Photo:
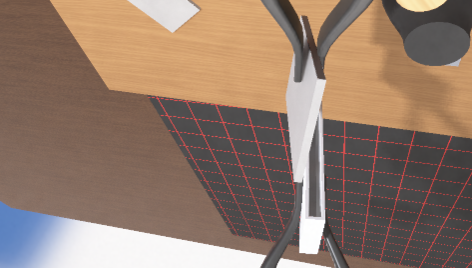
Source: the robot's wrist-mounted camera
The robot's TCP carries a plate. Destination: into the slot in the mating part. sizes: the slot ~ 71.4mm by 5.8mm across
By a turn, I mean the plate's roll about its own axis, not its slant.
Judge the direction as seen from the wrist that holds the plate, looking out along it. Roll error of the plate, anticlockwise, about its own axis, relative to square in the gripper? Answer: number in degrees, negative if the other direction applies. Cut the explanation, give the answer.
6
